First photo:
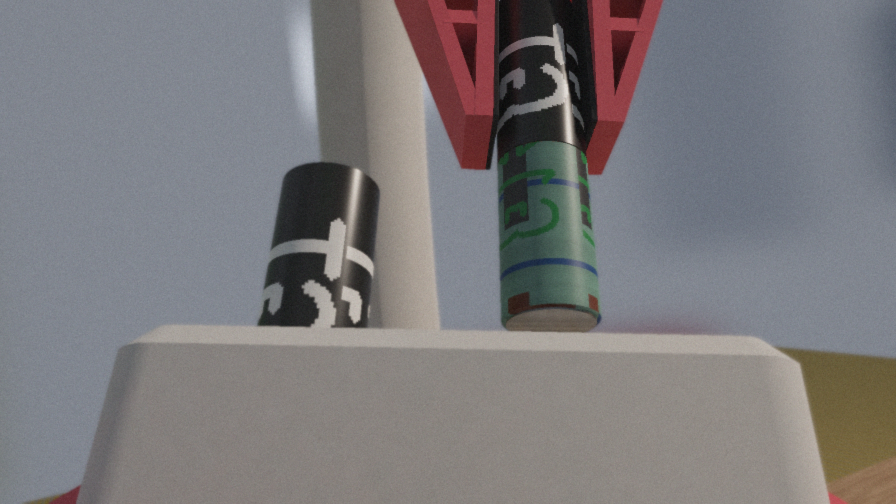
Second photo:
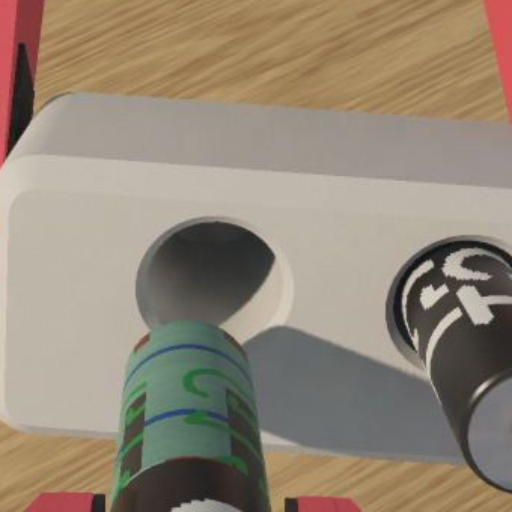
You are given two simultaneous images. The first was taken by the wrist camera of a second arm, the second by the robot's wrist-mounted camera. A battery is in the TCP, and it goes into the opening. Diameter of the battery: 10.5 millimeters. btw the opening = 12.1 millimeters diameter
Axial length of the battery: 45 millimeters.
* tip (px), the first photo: [550, 324]
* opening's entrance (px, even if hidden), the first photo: [539, 361]
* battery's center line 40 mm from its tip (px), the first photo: [534, 35]
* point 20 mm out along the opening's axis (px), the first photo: [533, 180]
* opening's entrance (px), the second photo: [214, 290]
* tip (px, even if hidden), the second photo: [188, 376]
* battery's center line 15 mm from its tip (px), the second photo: [189, 485]
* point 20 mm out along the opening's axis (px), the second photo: [218, 417]
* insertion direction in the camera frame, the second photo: [0.02, -0.27, 0.96]
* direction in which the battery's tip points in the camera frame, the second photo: [0.00, -0.25, 0.97]
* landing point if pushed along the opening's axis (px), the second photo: [188, 343]
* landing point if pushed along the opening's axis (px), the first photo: [553, 377]

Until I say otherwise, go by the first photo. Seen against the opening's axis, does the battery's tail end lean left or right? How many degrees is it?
left, 1°

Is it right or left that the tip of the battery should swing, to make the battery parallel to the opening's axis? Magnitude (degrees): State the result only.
left, 1°

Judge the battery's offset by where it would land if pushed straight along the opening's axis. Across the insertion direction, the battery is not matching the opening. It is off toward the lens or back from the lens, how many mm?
Back from the lens, 5.5 mm.

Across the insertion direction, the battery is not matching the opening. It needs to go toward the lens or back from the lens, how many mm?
Toward the lens, 5.5 mm.

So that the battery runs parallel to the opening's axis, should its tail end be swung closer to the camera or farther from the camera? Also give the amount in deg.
farther, 1°

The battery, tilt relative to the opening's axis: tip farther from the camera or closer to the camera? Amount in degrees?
farther, 1°

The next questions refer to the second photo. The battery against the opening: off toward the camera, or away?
away

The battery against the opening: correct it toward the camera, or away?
toward the camera
